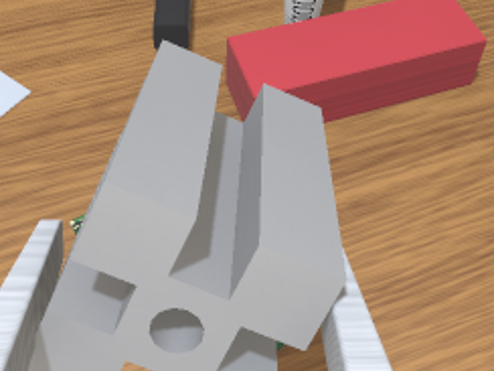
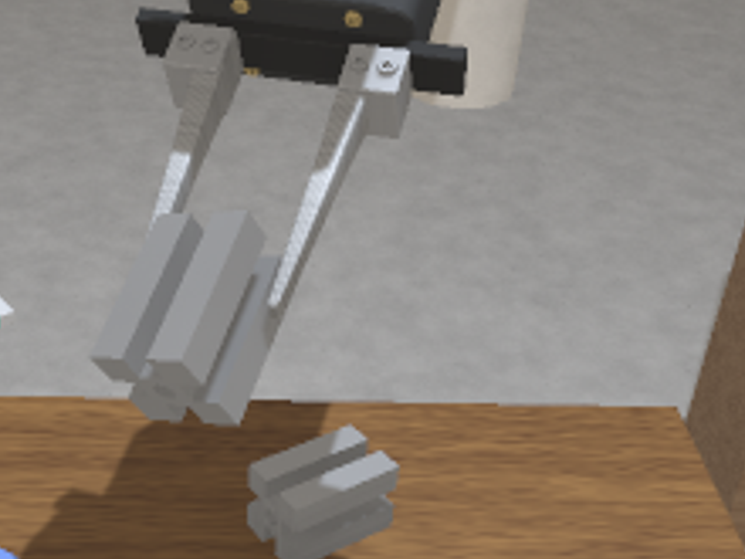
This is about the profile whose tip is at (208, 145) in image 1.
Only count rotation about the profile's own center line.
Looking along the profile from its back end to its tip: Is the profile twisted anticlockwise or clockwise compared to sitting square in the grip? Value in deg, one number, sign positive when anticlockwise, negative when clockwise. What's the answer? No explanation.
-21
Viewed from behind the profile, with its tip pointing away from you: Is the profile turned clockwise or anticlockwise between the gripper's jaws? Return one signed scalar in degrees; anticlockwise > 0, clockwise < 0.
-21
